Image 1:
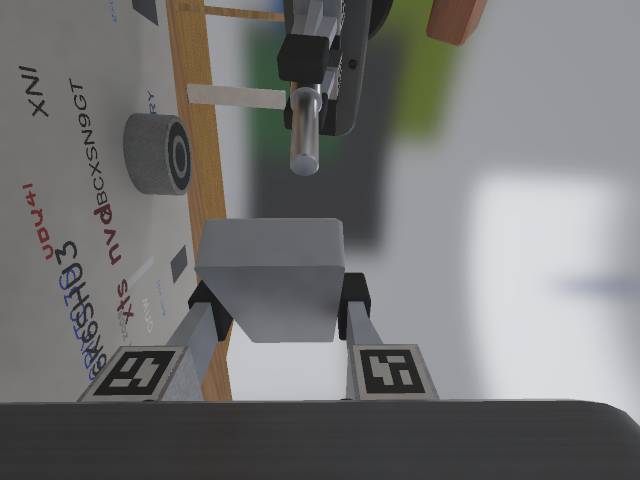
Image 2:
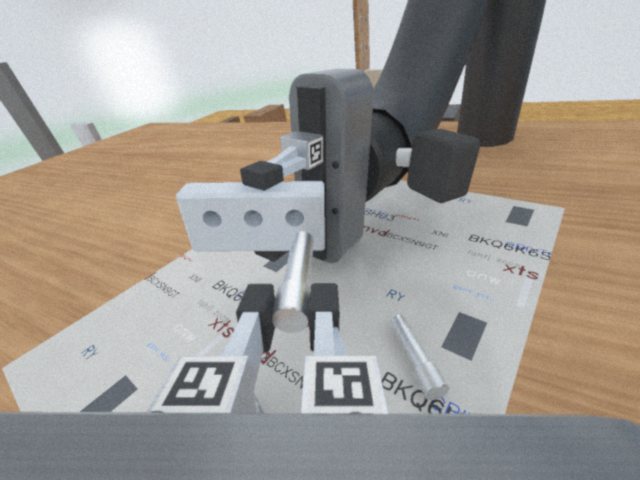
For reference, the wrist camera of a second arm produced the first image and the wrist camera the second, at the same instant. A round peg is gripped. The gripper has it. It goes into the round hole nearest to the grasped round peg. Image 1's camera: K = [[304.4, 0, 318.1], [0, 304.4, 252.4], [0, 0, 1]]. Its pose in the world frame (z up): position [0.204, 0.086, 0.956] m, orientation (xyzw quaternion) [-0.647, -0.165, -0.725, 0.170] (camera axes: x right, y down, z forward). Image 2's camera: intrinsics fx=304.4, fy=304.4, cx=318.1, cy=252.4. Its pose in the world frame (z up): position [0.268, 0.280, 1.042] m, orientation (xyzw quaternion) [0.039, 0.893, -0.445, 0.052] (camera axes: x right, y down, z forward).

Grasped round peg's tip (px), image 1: [304, 166]
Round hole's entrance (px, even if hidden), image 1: [293, 244]
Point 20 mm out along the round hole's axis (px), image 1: [295, 195]
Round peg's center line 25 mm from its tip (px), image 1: [305, 120]
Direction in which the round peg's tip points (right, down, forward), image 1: [0.01, 0.85, -0.52]
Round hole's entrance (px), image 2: [294, 218]
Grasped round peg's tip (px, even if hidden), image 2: [303, 240]
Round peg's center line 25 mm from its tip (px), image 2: [297, 273]
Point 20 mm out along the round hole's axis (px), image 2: [291, 237]
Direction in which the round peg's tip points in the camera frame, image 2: [0.05, -0.58, 0.81]
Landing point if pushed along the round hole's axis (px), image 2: [306, 212]
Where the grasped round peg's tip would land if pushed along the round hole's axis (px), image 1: [302, 233]

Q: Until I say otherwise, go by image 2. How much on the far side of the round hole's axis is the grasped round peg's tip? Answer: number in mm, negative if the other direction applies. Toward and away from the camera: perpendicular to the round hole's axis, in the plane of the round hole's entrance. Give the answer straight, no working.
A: -4.4

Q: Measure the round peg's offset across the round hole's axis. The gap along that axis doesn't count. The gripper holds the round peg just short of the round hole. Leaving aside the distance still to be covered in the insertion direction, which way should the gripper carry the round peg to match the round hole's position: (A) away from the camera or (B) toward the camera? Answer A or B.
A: A

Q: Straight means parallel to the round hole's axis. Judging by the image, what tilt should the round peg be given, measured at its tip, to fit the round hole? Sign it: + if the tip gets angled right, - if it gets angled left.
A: -2°

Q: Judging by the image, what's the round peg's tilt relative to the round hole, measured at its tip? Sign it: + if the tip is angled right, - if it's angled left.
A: 2°

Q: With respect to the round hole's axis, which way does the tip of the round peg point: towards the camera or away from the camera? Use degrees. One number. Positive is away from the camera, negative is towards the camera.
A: 0

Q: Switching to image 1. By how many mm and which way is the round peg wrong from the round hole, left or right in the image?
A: 2.8 mm right

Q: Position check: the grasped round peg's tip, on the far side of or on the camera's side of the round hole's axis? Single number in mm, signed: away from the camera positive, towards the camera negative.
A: -6.7

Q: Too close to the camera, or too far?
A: Too close.
